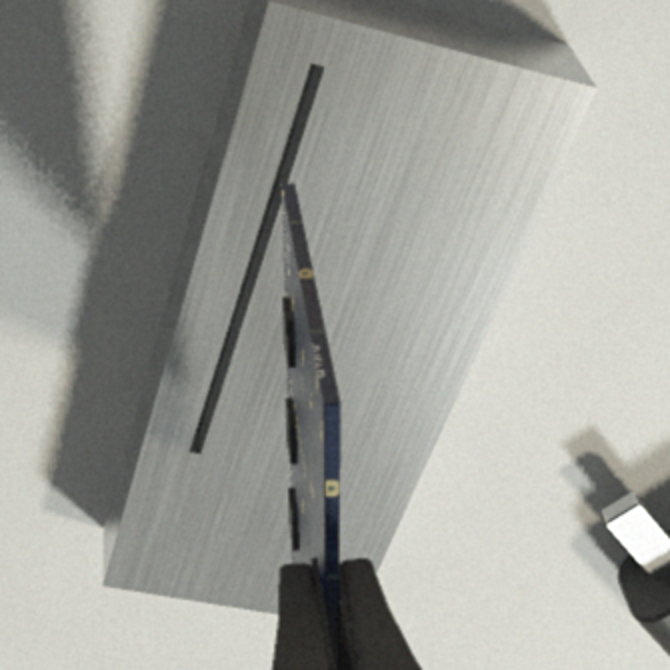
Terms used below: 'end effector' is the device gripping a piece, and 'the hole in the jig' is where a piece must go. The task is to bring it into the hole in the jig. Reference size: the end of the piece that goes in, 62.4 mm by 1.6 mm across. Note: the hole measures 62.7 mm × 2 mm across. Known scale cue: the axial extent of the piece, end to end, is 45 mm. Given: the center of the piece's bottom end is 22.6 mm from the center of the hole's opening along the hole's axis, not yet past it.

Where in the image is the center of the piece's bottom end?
(293, 404)
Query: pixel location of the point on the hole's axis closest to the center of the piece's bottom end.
(262, 366)
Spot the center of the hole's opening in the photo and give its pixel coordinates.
(250, 279)
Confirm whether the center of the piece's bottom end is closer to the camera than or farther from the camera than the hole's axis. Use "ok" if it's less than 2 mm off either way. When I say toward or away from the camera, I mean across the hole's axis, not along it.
Farther
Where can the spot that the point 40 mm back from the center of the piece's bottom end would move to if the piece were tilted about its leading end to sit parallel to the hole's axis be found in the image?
(326, 611)
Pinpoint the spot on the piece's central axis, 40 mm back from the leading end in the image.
(326, 611)
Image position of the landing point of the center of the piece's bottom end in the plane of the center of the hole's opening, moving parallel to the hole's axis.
(278, 314)
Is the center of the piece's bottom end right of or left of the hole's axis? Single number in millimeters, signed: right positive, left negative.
+3.3
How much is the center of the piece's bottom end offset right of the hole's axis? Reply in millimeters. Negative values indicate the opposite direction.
+3.3
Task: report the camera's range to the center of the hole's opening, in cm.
19.6 cm
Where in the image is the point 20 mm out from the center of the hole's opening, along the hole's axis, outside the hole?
(260, 355)
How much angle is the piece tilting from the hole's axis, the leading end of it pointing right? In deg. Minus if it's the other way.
0
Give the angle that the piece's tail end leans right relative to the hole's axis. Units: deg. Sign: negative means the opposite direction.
0
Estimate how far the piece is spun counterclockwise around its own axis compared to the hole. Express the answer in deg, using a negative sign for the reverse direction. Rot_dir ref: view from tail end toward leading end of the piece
+18
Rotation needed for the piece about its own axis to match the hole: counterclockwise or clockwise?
Clockwise
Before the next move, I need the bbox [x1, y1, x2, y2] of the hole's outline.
[190, 68, 323, 450]
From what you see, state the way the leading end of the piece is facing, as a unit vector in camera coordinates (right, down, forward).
[-0.06, -0.66, 0.75]
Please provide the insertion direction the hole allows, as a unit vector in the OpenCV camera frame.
[-0.06, -0.66, 0.75]
